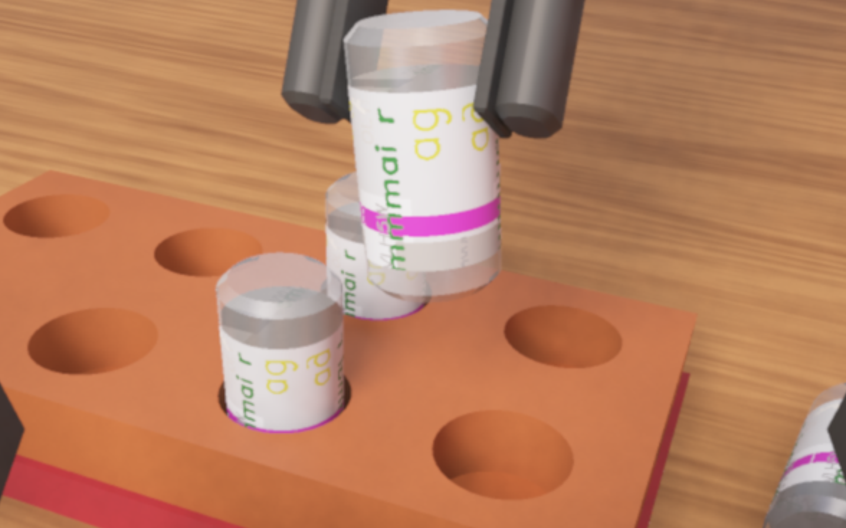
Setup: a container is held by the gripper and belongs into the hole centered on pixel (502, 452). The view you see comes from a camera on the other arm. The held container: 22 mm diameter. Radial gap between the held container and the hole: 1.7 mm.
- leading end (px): (435, 280)
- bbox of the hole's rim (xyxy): [432, 410, 573, 500]
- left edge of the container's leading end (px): (381, 282)
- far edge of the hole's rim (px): (504, 410)
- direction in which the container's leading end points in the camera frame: [0.06, 0.86, 0.50]
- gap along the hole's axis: 29.7 mm
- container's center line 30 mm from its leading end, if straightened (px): (446, 97)
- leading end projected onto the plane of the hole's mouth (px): (426, 424)

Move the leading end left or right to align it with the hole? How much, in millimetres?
right, 14.3 mm

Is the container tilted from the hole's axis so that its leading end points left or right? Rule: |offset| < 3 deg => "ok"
right

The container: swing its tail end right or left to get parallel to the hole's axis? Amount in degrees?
right, 7 deg

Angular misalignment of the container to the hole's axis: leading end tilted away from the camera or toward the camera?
toward

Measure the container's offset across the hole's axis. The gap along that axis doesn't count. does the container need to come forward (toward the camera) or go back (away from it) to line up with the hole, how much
forward, 6.2 mm

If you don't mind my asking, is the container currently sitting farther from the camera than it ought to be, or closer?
farther
